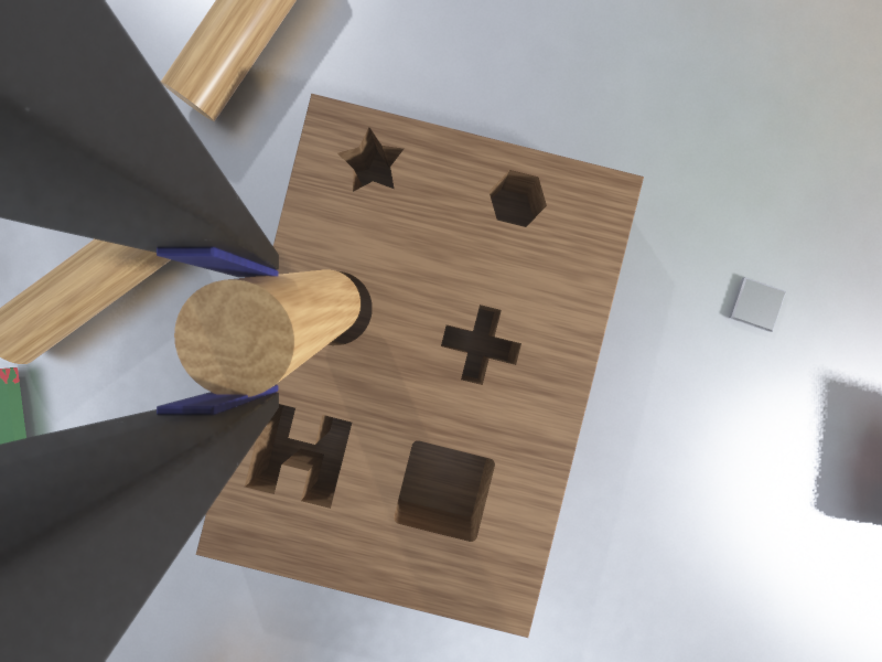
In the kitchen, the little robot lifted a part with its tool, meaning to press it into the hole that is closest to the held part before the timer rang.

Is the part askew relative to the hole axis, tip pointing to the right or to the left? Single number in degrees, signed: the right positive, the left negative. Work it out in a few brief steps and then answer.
Tip at (327, 302)
50 mm back along its center line: (278, 322)
If it were straight, that would be at (277, 290)
The difference has a component of 0.4 px to the right
At about 4.56 px/mm, that's 0.4 / 4.56 = 0.1 mm
Its tail end leans asin(0.1 / 50) = 0° that way
Answer: 0
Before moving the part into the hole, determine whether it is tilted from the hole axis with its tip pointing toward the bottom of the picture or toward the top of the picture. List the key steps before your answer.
Tip at (327, 302)
50 mm back along its center line: (278, 322)
If it were straight, that would be at (277, 290)
The difference has a component of 31.9 px toward the bottom of the picture
At about 4.57 px/mm, that's 31.9 / 4.57 = 7.0 mm
Its tail end leans asin(7.0 / 50) = 8° that way, so its tip points toward the top of the picture
Answer: up
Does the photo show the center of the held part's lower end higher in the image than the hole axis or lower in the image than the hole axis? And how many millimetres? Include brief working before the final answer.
Tip at (327, 302), hole at (334, 308)
Gap along the axis ≈ 11.5 mm
Pushed straight in, it lands at (335, 304)
Its miss has a component of 3.6 px toward the top of the picture
Scale that way ≈ 2.96 px/mm
Offset = 3.6 / 2.96 = 1.2 mm
Answer: higher, 1.2 mm
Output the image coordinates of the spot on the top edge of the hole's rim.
(334, 270)
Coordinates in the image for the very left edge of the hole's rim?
(297, 308)
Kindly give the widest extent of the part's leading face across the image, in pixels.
66 px
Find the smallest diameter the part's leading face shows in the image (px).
64 px
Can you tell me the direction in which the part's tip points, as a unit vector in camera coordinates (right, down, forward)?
[0.00, -0.14, 0.99]
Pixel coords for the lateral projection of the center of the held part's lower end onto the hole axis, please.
(327, 306)
